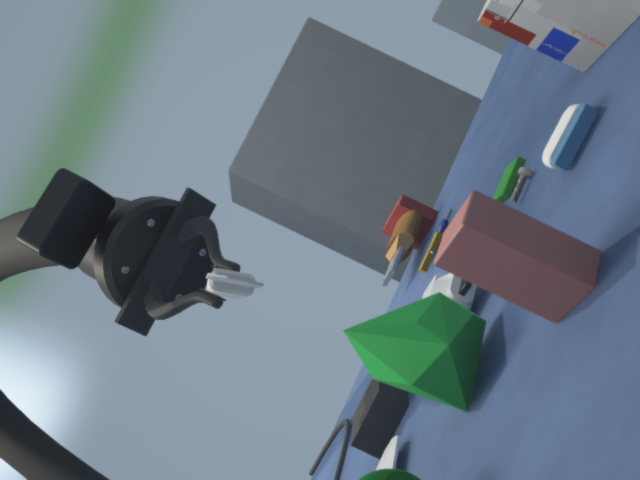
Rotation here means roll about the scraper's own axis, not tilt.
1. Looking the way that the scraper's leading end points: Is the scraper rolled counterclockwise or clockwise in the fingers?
Clockwise
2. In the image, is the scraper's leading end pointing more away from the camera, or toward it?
Toward
